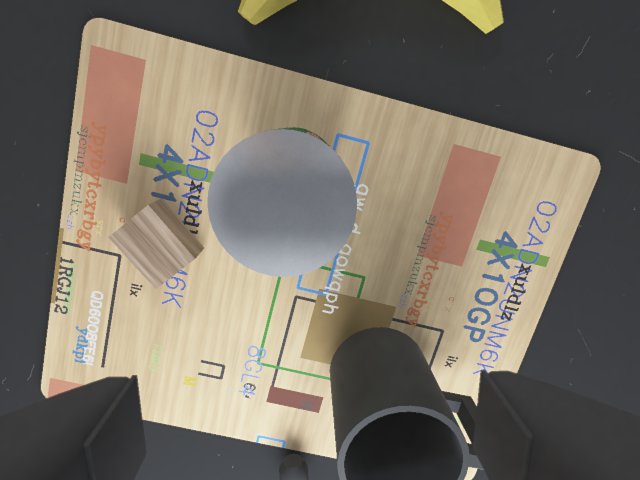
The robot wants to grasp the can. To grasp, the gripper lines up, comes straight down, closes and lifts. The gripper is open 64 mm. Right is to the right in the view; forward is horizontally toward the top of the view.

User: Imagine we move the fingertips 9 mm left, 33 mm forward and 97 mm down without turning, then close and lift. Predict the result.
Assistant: It's held firmly, and lifts cleanly.

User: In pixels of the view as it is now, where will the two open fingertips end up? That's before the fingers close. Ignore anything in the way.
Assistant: (200, 179) and (367, 179)

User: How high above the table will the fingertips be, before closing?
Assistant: 118 mm
